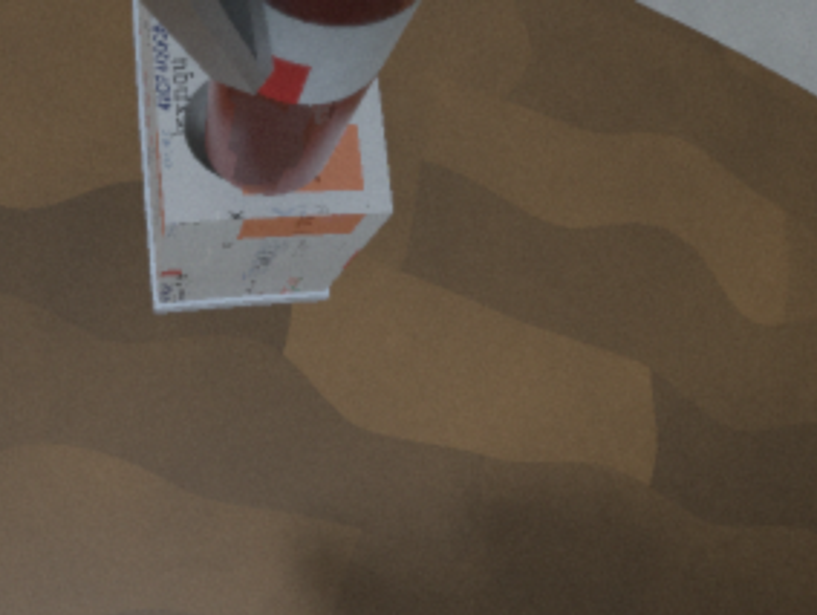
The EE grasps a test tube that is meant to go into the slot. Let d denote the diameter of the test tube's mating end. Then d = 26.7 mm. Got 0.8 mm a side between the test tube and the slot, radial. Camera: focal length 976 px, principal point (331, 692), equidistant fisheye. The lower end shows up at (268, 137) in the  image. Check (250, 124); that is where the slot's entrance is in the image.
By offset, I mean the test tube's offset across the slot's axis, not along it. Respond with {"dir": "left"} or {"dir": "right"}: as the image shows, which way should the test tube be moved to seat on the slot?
{"dir": "left"}
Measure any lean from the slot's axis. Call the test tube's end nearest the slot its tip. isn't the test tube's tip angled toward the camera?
no
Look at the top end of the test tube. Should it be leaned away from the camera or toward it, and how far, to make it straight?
Away from the camera, 5 degrees
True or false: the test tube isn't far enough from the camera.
True
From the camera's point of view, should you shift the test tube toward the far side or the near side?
The far side
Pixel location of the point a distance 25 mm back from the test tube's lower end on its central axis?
(280, 99)
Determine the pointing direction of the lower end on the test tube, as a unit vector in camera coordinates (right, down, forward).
[-0.15, -0.26, 0.95]
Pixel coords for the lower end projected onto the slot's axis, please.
(251, 119)
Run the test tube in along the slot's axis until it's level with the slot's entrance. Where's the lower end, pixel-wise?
(266, 142)
